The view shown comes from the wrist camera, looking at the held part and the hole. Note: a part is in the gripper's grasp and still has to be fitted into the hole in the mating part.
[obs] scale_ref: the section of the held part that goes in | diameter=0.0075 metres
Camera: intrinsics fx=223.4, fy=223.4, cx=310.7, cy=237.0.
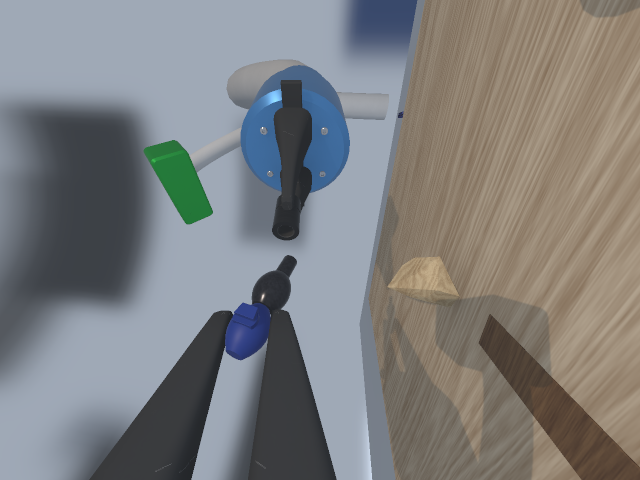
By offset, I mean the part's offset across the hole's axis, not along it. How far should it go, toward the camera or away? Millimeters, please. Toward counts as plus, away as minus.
+10 mm
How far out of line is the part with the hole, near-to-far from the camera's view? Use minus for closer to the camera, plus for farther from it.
+10 mm
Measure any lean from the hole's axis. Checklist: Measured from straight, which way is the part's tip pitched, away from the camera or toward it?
The tip is pitched 4° away from the camera.
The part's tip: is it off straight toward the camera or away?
Away, by 4°.
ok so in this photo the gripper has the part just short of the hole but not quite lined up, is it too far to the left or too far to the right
too far to the right
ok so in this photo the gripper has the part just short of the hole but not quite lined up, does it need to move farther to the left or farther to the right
farther to the left
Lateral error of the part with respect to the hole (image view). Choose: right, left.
Right
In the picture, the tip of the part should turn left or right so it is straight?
left
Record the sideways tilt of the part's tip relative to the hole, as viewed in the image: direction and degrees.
Right, 21°
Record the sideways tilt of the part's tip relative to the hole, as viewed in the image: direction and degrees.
Right, 21°
